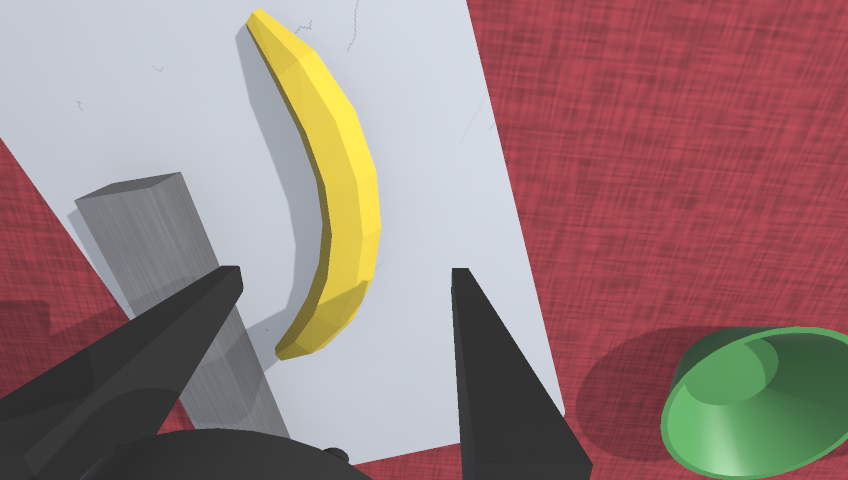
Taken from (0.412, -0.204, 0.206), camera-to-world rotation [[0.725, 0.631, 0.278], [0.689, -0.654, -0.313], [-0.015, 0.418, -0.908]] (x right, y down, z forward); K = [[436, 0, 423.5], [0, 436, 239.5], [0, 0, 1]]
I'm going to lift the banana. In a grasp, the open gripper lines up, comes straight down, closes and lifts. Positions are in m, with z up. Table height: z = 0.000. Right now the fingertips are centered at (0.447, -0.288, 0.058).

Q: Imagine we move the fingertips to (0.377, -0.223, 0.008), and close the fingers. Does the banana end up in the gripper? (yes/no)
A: no

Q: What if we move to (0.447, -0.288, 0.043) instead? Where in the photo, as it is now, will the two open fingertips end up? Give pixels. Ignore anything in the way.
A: (256, 259) and (449, 261)

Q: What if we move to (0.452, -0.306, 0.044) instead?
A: (241, 295) and (428, 297)

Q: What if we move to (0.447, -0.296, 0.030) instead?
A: (256, 256) and (436, 258)

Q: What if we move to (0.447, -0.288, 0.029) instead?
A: (267, 244) and (448, 246)

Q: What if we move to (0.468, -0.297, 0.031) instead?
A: (291, 289) and (466, 291)

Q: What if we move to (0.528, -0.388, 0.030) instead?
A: (283, 448) and (426, 450)
